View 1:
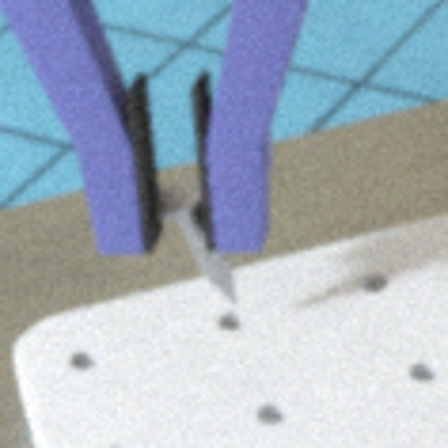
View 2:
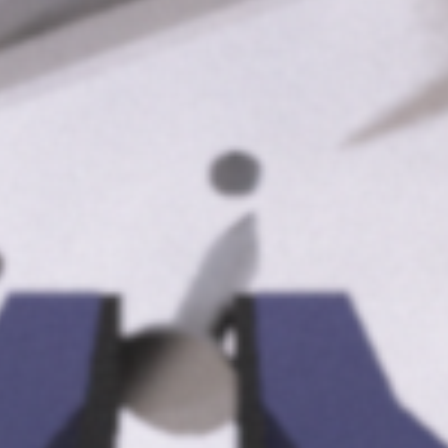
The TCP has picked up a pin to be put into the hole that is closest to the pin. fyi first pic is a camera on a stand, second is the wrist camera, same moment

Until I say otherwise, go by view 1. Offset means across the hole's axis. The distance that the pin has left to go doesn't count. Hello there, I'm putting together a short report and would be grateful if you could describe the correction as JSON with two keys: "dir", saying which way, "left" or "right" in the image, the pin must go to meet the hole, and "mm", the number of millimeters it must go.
{"dir": "left", "mm": 1.3}
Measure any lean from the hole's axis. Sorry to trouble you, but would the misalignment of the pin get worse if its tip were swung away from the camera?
No
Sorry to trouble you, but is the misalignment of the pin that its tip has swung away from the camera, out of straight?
No
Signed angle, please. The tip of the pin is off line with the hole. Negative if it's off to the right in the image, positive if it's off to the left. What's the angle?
-16°
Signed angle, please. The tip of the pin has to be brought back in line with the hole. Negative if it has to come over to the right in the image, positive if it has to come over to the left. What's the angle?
16°
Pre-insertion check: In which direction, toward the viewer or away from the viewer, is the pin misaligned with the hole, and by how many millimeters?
Toward the viewer, 1.6 mm
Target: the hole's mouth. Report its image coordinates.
(231, 321)
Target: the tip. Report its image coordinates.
(235, 304)
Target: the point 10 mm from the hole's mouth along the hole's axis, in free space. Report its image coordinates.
(224, 279)
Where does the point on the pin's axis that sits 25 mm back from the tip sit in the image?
(181, 200)
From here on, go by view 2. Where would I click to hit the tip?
(253, 213)
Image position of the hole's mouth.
(235, 174)
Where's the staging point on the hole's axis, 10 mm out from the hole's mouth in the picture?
(237, 232)
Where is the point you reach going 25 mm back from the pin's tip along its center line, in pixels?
(177, 375)
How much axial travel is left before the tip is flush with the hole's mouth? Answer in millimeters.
5.0 mm
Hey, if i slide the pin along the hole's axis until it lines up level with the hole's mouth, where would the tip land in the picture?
(252, 185)
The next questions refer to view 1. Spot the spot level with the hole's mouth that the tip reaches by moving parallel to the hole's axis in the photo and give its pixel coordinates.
(238, 325)
